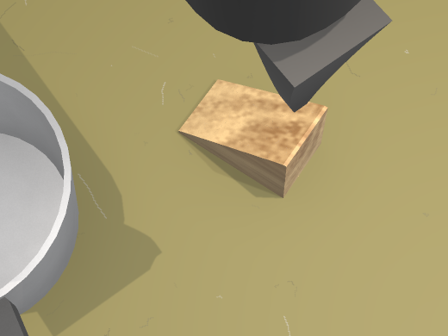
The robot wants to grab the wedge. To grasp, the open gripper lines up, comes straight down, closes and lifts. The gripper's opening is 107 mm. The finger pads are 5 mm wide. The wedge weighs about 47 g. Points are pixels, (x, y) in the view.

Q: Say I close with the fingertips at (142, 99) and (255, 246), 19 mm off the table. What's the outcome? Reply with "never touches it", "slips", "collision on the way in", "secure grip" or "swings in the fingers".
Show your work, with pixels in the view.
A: Way in: clear.
Between the pads: nothing. They close 15 mm to the side of it.
Answer: never touches it
